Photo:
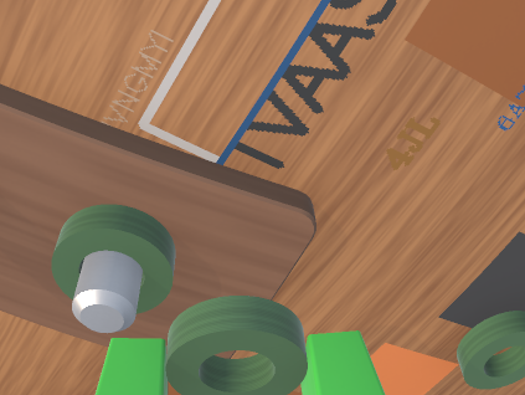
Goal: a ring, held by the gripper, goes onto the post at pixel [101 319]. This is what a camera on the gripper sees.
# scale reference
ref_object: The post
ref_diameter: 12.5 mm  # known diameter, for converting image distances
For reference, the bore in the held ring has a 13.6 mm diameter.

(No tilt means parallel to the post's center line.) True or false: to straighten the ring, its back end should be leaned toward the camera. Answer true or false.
true
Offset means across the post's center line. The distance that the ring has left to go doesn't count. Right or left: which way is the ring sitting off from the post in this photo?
right
